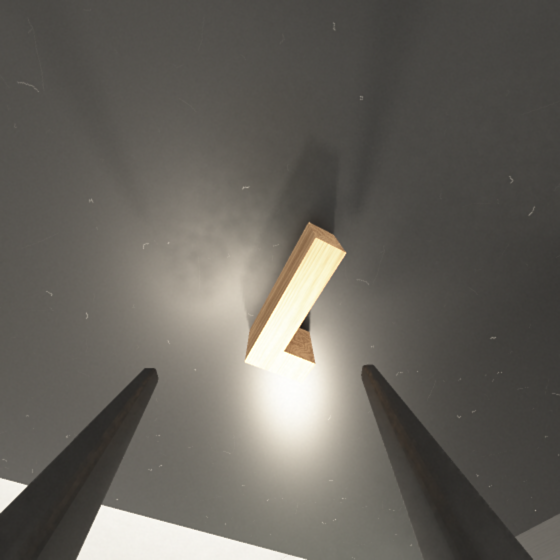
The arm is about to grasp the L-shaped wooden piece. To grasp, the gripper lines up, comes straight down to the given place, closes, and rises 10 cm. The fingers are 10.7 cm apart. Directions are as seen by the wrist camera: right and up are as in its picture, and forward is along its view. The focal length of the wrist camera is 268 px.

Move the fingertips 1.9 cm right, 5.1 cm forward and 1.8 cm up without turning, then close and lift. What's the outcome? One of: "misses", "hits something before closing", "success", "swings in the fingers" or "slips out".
success

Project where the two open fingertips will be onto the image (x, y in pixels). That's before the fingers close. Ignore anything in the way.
[216, 323] and [366, 321]

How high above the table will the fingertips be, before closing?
0.3 cm
